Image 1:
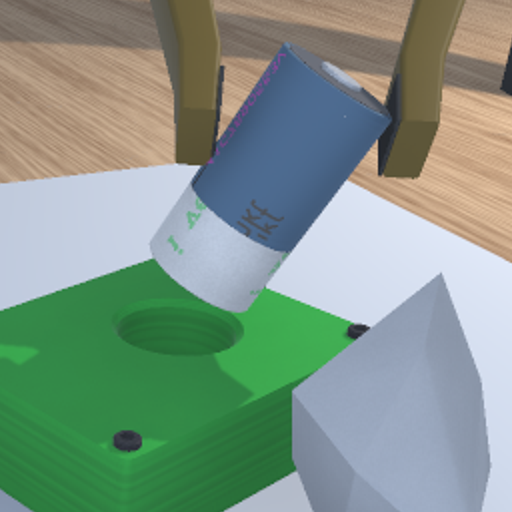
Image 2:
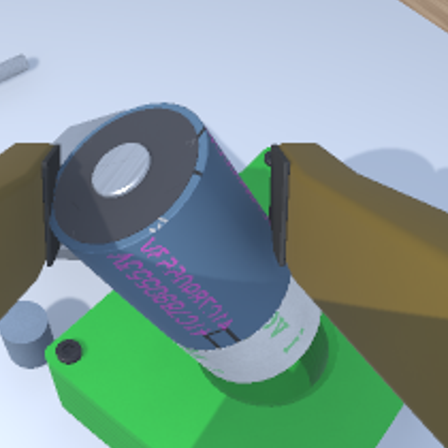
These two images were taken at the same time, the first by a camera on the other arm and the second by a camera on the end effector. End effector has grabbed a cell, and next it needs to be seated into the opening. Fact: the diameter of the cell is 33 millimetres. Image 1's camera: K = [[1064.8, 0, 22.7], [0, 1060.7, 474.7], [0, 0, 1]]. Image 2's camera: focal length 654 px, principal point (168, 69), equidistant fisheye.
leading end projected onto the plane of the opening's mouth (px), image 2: (249, 348)
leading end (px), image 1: (198, 275)
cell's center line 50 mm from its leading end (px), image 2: (153, 206)
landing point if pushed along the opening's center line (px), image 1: (193, 324)
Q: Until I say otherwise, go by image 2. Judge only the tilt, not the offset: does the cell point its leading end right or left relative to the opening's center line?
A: right
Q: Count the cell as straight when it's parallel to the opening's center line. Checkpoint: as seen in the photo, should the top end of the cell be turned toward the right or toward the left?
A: right
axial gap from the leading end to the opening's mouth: 14.9 mm
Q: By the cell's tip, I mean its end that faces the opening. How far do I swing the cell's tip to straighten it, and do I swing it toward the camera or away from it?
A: 10°, toward the camera
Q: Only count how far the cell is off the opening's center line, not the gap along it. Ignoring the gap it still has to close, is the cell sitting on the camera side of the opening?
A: Yes
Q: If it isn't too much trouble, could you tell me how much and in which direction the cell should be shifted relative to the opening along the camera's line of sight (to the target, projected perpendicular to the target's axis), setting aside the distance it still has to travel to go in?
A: 3.1 mm away from the camera
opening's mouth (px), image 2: (266, 341)
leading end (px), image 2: (255, 319)
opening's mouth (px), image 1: (177, 325)
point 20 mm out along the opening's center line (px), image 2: (276, 301)
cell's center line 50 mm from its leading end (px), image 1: (311, 118)
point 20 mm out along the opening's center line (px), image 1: (183, 259)
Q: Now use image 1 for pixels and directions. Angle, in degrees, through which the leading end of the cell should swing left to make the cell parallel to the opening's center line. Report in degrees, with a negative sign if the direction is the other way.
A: -28
